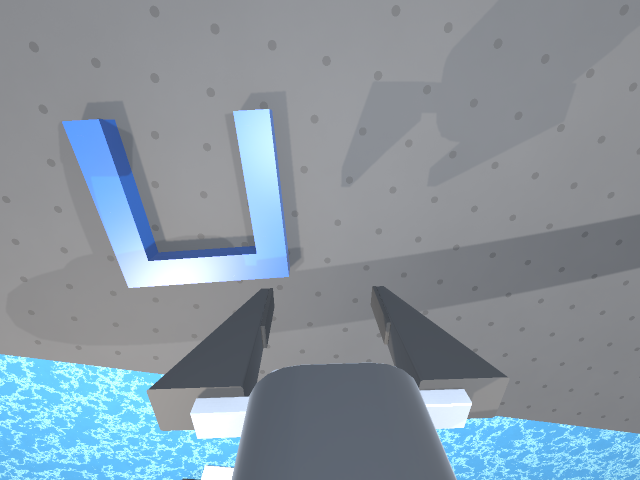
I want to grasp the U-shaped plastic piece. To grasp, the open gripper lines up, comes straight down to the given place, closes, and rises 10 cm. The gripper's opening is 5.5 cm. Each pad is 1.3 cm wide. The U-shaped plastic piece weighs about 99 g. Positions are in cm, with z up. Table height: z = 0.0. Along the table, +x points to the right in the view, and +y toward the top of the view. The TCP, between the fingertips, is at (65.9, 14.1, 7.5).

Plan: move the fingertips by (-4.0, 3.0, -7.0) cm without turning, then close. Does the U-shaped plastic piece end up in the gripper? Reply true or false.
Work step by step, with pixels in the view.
Open fingertips: (229, 210) and (302, 209)
Their height above the table: 0.5 cm
Way in: clear.
The fingers overlap it by 1.0 cm from their tips.
Width at the pads: 2.2 cm
Once gripped, the pads press on it head-on.
Weight: about 99 g
Center of mass: (198, 222), 5.3 cm horizontally from the middle of where it's gripped
The pads can hold that.
Answer: true
